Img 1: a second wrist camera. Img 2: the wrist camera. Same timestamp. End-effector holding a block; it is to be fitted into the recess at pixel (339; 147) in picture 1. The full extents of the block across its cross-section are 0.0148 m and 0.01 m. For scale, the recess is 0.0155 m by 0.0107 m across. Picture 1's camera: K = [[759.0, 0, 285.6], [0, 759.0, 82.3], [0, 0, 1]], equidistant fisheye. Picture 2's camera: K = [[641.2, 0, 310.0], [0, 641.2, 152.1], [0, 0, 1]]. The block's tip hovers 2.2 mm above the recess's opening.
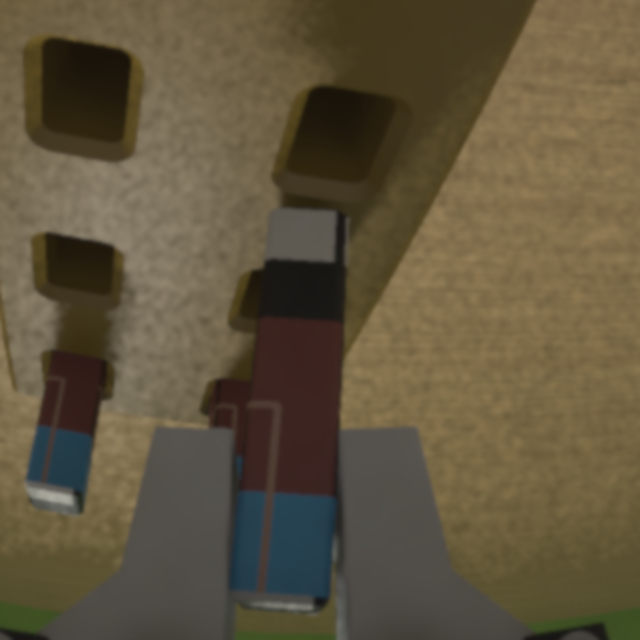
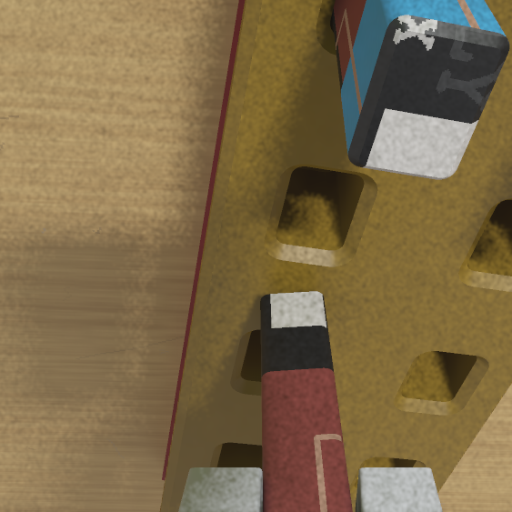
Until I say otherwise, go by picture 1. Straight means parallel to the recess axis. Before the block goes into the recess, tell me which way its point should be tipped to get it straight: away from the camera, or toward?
Away

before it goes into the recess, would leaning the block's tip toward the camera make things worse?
yes

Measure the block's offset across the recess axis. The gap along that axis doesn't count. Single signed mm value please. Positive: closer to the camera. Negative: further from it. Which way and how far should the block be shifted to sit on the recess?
14

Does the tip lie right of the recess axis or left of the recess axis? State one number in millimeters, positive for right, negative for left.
-4

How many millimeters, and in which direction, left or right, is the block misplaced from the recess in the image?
4 mm, left

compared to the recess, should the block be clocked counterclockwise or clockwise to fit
clockwise

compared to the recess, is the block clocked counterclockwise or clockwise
counterclockwise

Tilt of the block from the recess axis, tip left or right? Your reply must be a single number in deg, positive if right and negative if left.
3

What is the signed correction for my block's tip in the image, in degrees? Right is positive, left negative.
-3°
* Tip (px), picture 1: (308, 236)
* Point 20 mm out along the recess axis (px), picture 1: (344, 286)
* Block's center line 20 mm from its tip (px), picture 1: (297, 377)
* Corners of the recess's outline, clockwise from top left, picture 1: (311, 93), (401, 109), (364, 195), (282, 183)
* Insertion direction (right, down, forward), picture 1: [0.02, -0.65, 0.76]
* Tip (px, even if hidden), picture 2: (292, 322)
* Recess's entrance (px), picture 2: (274, 365)
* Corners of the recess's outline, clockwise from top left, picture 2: (251, 335), (313, 342), (295, 393), (238, 387)
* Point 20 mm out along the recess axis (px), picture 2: (271, 477)
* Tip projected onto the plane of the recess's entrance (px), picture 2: (292, 312)
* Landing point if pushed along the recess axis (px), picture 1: (308, 223)

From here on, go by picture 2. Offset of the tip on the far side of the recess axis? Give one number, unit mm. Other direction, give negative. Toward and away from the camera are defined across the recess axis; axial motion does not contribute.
-15

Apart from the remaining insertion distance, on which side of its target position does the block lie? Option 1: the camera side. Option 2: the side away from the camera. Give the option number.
1
